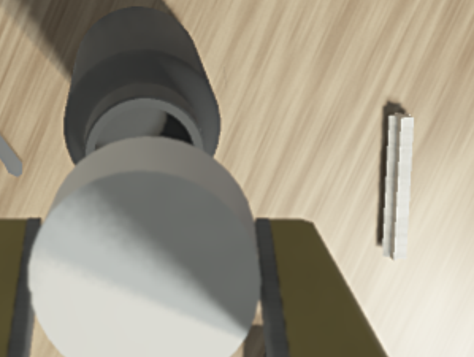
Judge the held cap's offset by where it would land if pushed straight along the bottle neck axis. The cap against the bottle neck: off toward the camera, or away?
toward the camera
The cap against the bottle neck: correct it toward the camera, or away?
away
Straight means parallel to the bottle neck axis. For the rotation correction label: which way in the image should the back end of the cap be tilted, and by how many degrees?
Right, 5°
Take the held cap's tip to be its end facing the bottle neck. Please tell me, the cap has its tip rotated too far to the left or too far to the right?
Too far to the right.
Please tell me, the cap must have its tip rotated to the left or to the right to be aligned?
To the left.
